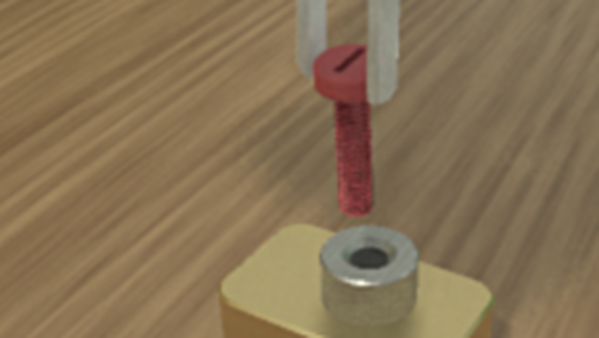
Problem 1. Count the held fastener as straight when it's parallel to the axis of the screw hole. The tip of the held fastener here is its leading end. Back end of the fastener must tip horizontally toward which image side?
Right
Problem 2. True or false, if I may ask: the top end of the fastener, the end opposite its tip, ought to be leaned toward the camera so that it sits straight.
False
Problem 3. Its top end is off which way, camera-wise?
Toward the camera.
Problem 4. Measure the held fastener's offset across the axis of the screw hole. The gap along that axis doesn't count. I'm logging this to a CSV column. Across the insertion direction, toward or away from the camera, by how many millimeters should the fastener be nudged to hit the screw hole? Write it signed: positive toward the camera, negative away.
-3
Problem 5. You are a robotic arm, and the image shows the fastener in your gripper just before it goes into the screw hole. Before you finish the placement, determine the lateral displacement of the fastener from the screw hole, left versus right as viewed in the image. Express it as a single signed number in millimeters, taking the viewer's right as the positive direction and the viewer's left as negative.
-2 mm
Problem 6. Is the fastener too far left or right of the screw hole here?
left
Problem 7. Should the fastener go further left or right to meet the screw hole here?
right
